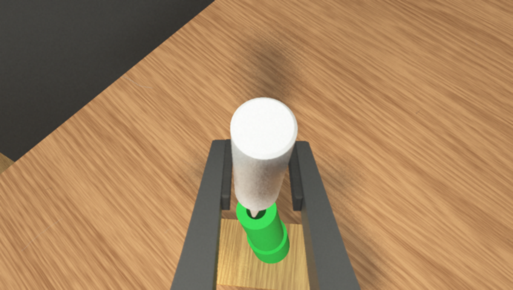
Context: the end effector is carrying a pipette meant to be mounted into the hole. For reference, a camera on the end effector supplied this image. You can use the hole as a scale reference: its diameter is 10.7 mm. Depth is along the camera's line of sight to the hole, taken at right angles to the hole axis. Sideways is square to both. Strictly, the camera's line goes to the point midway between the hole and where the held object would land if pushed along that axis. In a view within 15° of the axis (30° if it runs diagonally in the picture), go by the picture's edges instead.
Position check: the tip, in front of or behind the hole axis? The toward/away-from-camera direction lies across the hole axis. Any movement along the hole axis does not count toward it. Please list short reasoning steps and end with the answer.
Tip at (253, 215), hole at (256, 209)
Gap along the axis ≈ 16.5 mm
Pushed straight in, it lands at (258, 224)
Its miss has a component of 14.7 px toward the viewer
Scale that way ≈ 1.84 px/mm
Offset = 14.7 / 1.84 = 8.0 mm
Final answer: In front
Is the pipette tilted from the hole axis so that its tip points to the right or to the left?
Left
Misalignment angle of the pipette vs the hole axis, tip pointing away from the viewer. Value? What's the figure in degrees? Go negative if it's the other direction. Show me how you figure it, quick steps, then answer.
Tip at (253, 215)
50 mm back along its center line: (257, 187)
If it were straight, that would be at (235, 175)
The difference has a component of 19.4 px toward the viewer
At about 2.43 px/mm, that's 19.4 / 2.43 = 8.0 mm
Its back end leans asin(8.0 / 50) = 9° that way, so its tip points away from the viewer
Final answer: 9
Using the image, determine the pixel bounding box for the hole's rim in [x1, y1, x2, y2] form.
[246, 200, 266, 219]
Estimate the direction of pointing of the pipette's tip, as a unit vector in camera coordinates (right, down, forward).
[-0.03, 0.36, 0.93]
